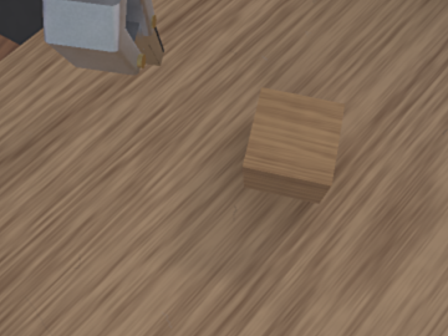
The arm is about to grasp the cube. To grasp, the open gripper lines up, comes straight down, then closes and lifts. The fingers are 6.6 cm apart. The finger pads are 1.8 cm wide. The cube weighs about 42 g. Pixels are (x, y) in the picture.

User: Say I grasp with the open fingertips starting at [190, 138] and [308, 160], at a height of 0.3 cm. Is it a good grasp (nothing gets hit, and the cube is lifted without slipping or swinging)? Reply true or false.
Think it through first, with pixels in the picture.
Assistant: Way in: a finger hits the cube at [320, 120].
Answer: false
